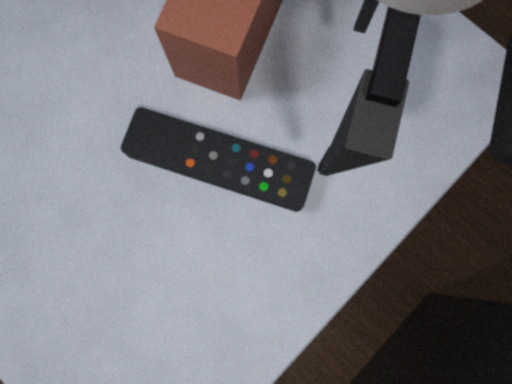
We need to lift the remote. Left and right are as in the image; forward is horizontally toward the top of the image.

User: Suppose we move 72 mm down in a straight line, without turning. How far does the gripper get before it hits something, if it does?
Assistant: All the way
